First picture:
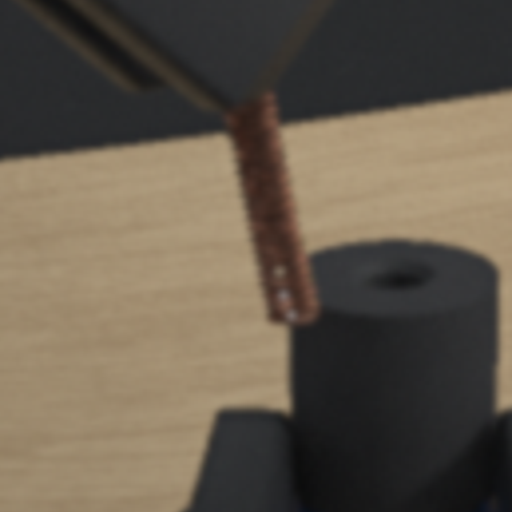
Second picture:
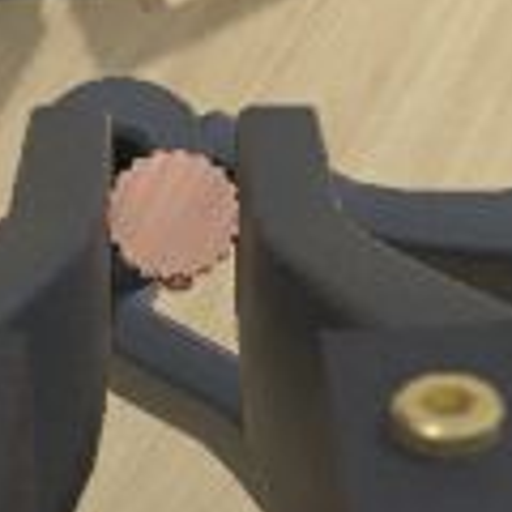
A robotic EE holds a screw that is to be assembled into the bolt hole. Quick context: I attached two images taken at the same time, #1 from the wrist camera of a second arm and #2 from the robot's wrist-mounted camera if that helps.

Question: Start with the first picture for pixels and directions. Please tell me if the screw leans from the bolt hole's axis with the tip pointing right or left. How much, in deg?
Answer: 10° right
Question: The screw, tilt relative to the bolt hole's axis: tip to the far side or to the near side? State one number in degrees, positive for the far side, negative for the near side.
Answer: -4
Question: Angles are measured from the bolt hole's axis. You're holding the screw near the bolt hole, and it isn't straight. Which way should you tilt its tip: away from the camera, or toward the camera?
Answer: away
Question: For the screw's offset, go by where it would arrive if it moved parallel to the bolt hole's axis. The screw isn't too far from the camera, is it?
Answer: No, it isn't.
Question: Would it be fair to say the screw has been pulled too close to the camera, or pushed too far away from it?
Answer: pulled
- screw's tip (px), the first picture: (293, 317)
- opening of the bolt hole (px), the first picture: (393, 274)
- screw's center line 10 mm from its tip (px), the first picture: (265, 187)
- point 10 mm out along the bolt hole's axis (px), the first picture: (392, 154)
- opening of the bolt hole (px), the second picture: (122, 158)
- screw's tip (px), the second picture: (177, 272)
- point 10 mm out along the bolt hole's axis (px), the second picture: (134, 119)
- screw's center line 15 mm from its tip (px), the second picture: (175, 245)
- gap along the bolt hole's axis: 0.4 mm
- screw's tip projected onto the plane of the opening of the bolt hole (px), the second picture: (176, 274)
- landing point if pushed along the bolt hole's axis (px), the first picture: (293, 322)
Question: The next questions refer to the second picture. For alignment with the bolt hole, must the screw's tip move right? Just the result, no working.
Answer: no
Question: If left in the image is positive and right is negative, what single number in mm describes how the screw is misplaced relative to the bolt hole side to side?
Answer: -8.4 mm
